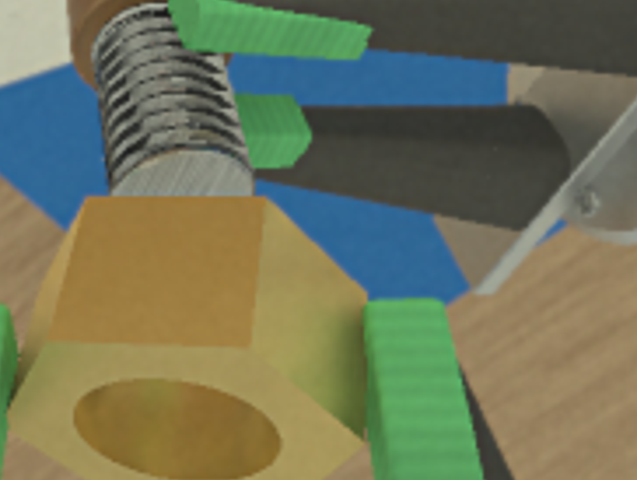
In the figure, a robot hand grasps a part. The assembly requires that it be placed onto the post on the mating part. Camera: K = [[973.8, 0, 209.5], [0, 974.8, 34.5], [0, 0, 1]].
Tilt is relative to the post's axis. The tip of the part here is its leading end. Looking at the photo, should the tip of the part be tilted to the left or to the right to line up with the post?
To the left.
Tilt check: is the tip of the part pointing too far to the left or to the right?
right
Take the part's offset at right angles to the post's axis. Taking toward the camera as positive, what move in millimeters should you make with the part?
-7.6 mm
